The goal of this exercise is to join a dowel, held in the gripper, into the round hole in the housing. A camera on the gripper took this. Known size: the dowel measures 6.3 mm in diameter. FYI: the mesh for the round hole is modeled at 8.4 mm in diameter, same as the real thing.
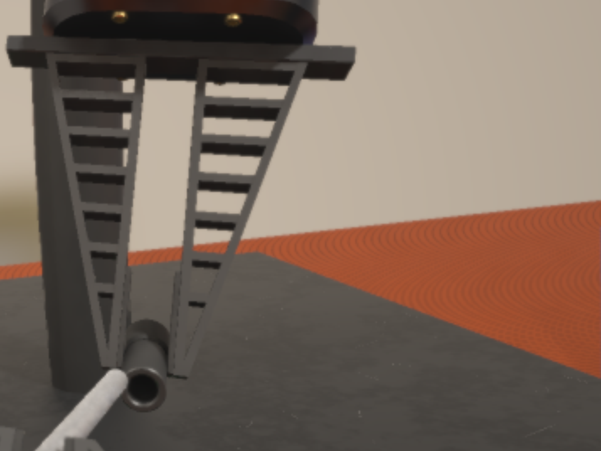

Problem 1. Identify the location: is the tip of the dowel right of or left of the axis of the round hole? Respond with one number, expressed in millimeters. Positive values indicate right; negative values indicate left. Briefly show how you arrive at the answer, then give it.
Tip at [116, 380], round hole at [142, 390]
Gap along the axis ≈ 5.7 mm
Pushed straight in, it lands at [117, 373]
Its miss has a component of 26.8 px left
Scale that way ≈ 3.64 px/mm
Offset = 26.8 / 3.64 = 7.4 mm
So: -7.4
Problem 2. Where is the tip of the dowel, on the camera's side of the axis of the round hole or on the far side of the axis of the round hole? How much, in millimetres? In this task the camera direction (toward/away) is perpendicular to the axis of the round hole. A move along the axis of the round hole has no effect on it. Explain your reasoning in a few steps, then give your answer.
Tip at [116, 380], round hole at [142, 390]
Gap along the axis ≈ 5.7 mm
Pushed straight in, it lands at [117, 373]
Its miss has a component of 12.3 px towards the camera
Scale that way ≈ 3.39 px/mm
Offset = 12.3 / 3.39 = 3.6 mm
So: Camera's side, 3.6 mm
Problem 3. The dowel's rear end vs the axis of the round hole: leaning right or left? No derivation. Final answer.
Left
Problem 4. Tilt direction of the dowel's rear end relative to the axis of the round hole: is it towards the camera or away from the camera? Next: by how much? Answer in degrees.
Towards, 3°
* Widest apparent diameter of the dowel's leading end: 23 px
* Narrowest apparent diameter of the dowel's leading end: 21 px
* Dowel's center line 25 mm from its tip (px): [94, 405]
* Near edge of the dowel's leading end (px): [118, 369]
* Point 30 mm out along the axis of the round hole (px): [138, 431]
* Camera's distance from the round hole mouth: 24.1 cm
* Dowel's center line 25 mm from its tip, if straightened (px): [110, 413]
